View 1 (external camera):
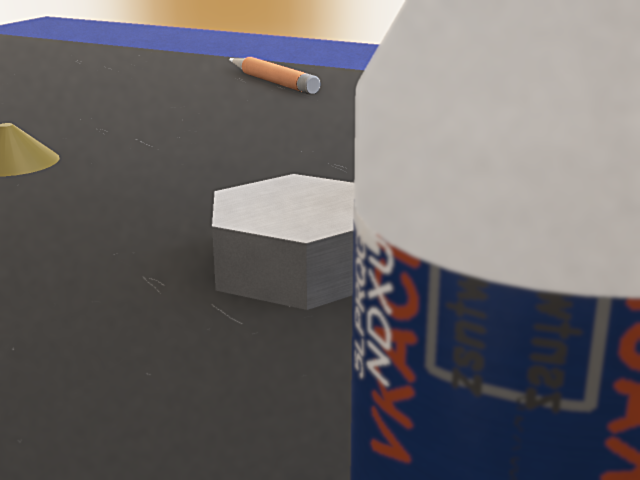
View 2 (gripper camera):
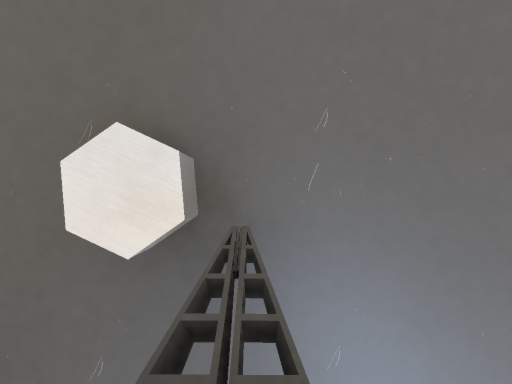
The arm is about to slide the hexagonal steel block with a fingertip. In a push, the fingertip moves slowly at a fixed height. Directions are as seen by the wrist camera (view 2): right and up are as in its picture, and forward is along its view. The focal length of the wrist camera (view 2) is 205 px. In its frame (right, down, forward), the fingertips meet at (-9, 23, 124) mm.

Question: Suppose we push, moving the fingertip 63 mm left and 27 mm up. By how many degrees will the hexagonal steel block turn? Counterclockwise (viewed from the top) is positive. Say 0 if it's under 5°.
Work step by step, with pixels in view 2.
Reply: The push goes from (240, 230) to (137, 186).
In view 2, it goes mostly left.
The center of mass is at (136, 190).
The push's line passes through the center of mass.
Pushing left, through the center of mass, slides it with almost no turn.
Answer: 0

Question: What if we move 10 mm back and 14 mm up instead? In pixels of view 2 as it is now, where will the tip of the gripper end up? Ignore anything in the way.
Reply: (239, 209)
